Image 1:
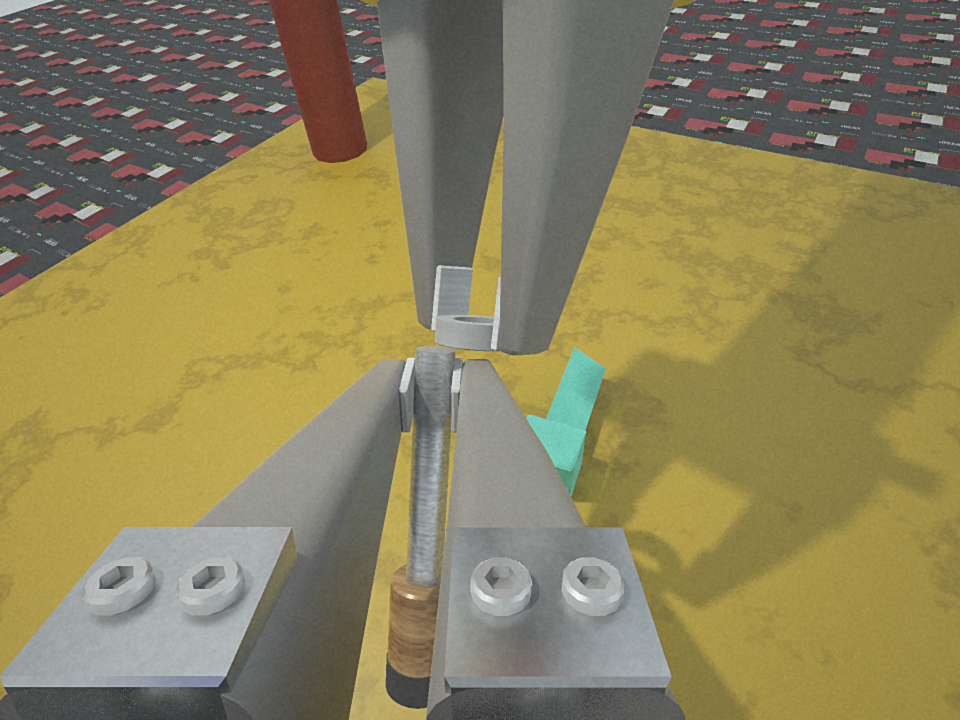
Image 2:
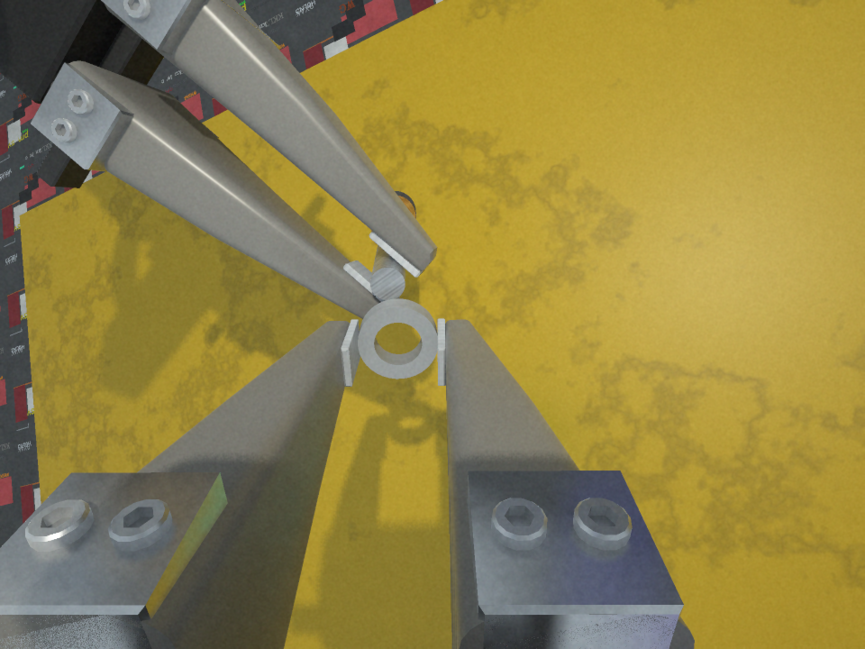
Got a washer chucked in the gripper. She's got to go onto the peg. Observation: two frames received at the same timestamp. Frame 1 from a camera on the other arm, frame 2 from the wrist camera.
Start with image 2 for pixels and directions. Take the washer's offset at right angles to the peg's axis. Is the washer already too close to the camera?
No

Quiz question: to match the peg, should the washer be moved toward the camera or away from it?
Toward it

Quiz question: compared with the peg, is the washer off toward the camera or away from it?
Away from it

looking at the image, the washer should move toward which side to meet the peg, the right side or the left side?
the left side

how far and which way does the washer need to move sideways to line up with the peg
3.8 mm left

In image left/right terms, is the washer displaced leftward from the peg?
No
